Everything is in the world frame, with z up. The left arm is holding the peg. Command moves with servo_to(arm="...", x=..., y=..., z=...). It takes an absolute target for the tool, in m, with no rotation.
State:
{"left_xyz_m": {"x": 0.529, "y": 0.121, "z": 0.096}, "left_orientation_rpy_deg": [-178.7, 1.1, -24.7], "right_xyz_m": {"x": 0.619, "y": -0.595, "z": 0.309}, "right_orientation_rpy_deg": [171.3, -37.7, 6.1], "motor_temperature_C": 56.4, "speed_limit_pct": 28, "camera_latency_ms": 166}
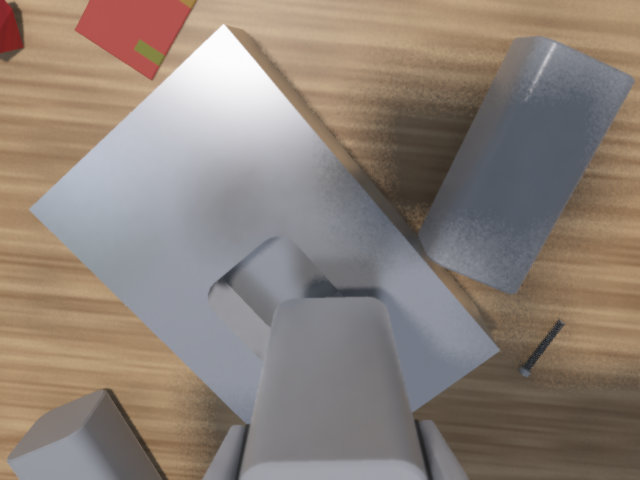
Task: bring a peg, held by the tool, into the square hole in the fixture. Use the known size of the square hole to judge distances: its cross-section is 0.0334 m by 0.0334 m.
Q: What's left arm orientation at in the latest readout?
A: [-178.7, 1.1, -24.7]
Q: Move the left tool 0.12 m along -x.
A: servo_to(arm="left", x=0.409, y=0.121, z=0.096)
